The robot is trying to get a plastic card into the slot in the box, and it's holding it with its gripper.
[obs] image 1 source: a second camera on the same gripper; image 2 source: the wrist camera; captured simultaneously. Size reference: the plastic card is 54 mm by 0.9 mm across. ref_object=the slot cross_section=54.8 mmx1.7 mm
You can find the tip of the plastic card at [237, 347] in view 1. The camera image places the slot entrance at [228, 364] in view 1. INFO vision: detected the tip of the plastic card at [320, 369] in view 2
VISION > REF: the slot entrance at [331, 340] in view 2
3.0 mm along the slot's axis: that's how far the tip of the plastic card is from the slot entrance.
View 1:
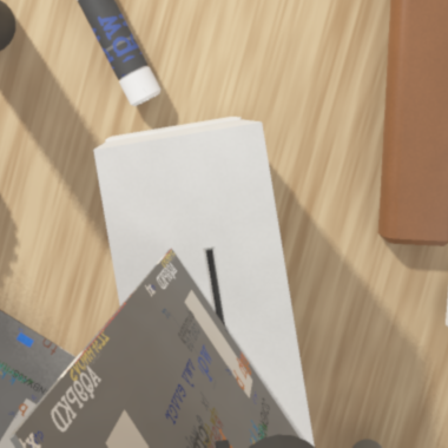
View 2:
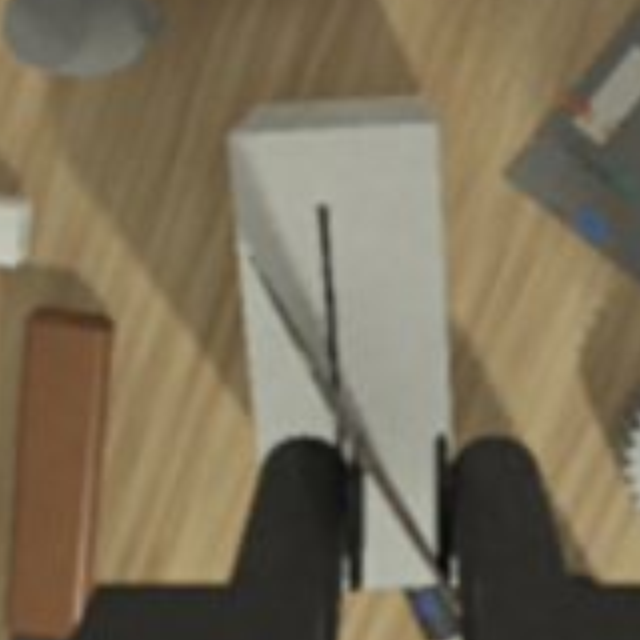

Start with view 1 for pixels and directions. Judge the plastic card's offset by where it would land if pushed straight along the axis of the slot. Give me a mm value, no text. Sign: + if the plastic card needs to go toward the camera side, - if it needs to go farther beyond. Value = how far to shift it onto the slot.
-4.5

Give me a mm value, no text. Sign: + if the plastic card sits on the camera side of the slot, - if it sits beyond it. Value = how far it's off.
4.5

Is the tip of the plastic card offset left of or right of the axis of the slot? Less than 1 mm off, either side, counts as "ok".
right

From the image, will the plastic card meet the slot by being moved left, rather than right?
Yes

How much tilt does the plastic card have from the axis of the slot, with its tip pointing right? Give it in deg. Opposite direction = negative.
12

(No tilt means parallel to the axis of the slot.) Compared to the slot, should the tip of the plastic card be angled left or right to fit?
Left.

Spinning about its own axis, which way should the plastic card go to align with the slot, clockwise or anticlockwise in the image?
It should go clockwise.

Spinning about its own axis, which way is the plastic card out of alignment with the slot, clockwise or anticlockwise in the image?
It's out anticlockwise.

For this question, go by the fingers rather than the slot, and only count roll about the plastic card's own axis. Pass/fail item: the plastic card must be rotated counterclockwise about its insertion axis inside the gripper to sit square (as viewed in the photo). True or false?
False

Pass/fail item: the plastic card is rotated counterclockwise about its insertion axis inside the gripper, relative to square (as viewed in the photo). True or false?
True
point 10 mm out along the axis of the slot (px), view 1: [233, 383]
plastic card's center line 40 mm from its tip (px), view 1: [215, 436]
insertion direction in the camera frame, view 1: [0.04, -0.03, 1.00]
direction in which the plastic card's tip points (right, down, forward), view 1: [0.25, -0.05, 0.97]
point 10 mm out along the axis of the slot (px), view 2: [330, 355]
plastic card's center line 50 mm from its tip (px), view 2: [375, 467]
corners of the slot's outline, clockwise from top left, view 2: [317, 207], [326, 206], [345, 466], [336, 466]
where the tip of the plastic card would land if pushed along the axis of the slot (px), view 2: [321, 365]
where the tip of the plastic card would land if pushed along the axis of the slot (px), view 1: [235, 343]

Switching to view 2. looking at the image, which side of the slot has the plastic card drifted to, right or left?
left

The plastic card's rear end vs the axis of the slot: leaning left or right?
right

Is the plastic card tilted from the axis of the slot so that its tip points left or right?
left
